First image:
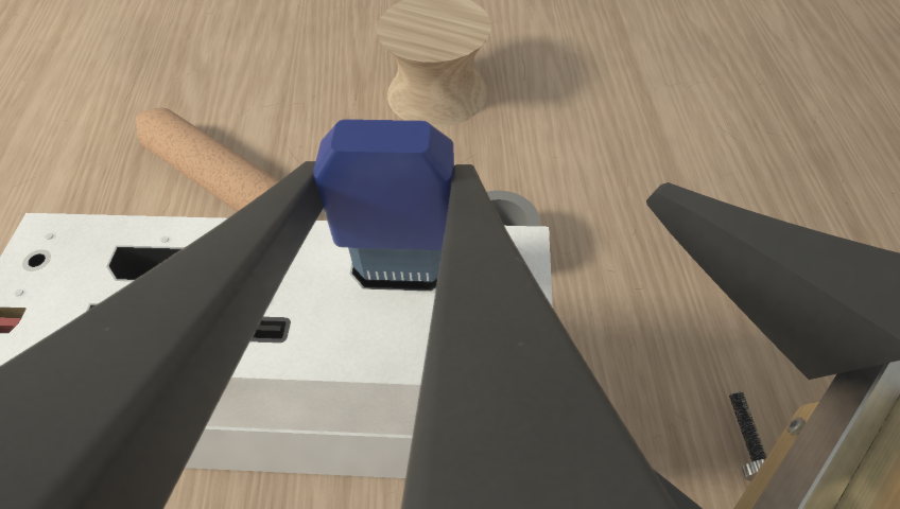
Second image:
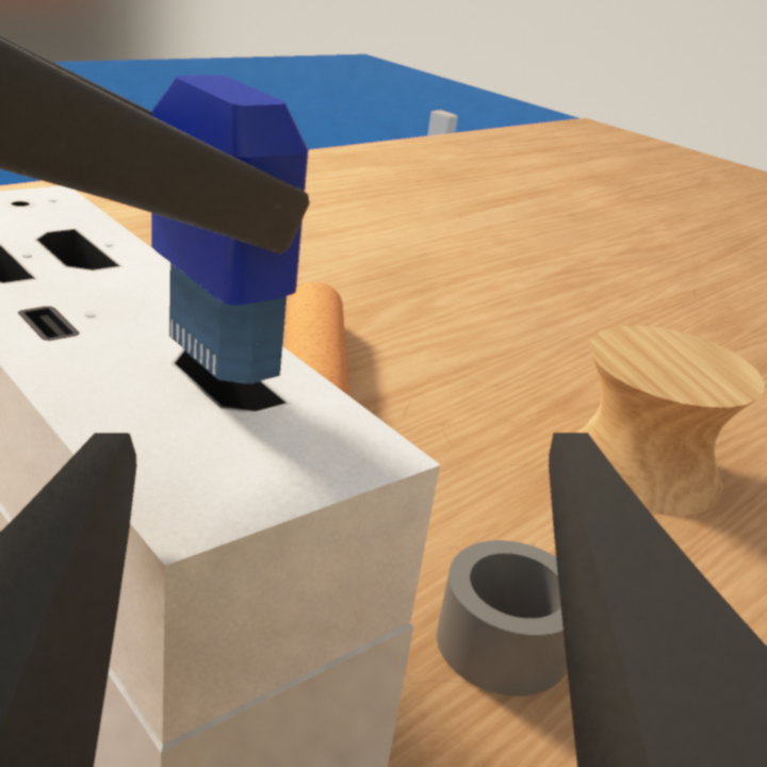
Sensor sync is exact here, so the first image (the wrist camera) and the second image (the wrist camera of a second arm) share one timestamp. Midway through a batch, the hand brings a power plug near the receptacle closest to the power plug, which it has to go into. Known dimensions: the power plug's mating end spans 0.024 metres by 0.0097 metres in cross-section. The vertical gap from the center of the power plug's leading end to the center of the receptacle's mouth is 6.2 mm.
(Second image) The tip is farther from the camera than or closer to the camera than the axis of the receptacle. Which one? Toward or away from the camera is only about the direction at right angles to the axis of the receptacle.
closer
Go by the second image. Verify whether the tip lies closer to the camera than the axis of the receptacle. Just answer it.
yes
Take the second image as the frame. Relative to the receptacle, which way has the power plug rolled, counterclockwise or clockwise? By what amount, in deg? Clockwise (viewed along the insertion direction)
0°
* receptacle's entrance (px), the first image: [399, 271]
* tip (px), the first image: [400, 264]
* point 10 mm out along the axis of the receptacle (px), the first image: [395, 248]
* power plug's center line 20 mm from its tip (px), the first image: [393, 213]
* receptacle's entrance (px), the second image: [223, 378]
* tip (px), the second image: [217, 352]
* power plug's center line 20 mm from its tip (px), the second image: [222, 241]
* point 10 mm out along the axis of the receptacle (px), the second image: [226, 327]
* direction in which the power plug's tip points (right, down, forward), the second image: [-0.13, 0.87, 0.47]
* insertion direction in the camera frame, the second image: [-0.13, 0.87, 0.47]
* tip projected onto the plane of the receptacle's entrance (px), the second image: [216, 384]
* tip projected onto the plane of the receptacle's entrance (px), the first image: [403, 278]
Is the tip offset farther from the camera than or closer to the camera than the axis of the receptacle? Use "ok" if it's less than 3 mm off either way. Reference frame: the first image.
ok
